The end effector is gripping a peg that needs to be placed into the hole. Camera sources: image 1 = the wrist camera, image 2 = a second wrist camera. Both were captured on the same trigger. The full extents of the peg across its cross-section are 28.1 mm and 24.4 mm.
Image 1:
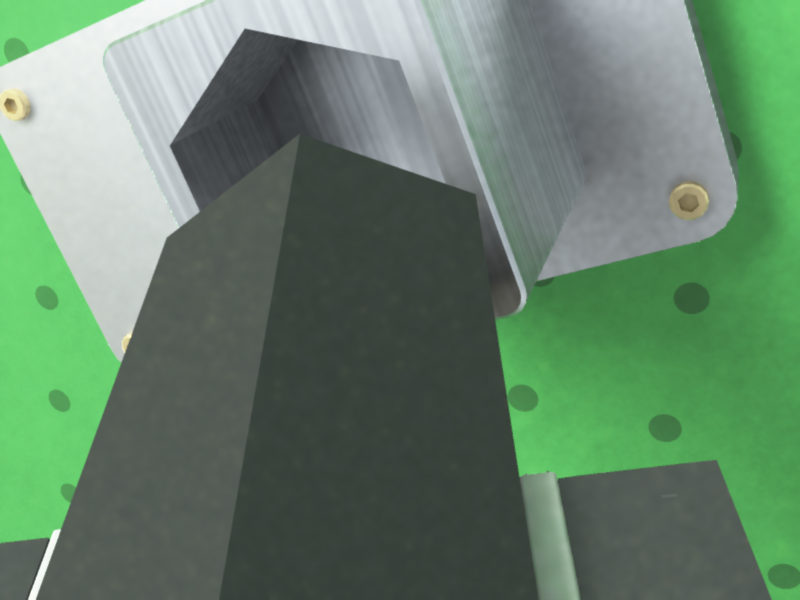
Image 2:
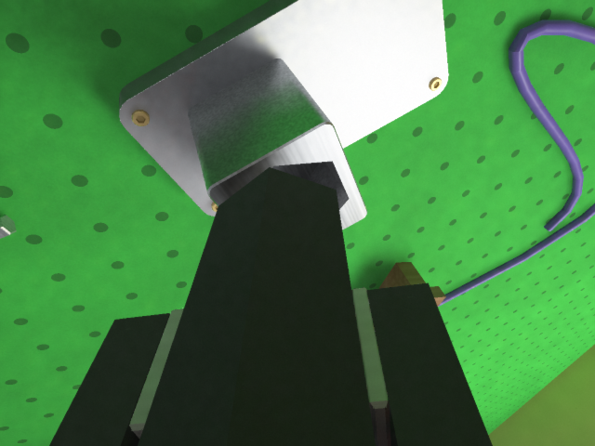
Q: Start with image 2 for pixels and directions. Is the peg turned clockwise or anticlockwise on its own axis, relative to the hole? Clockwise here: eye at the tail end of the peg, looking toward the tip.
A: Clockwise
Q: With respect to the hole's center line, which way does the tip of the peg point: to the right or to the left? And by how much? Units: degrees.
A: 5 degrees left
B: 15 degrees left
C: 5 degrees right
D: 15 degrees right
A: D
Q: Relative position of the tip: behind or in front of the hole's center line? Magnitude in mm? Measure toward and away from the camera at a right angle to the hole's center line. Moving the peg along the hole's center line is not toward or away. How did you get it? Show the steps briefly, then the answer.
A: Image 2: tip at (283, 222), hole at (297, 205)
Image 1: tip at (337, 282), hole at (308, 179)
Let g be the gap along the axis, d the offset away from image 2's camera, and s the offset to the right in image 2
s ≈ -4.7 mm
In image 2 it looks 2.0 mm out along the axis: 0.71 g + 0.71 d + 0.03 s = 2.0
In image 1 it looks 8.1 mm across the axis (down is positive): -0.93 d - 0.38 s = 8.1
Solving: g = 9.8 mm, d = -6.8 mm
Answer: In front, 6.8 mm
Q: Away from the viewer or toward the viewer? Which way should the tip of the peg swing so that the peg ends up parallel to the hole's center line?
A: Toward
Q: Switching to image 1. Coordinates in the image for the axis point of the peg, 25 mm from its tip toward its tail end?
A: (319, 508)
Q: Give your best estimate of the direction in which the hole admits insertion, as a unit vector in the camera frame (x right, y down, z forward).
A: [0.31, -0.41, 0.86]
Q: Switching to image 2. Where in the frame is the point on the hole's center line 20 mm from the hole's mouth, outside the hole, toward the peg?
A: (327, 264)
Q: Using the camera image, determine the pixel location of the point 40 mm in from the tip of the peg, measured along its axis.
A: (271, 400)
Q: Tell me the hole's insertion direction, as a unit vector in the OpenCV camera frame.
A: [-0.33, -0.66, 0.67]
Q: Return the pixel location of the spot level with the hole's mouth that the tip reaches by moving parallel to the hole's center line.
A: (271, 194)
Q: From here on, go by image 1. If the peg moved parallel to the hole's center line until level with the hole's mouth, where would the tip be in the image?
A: (376, 240)
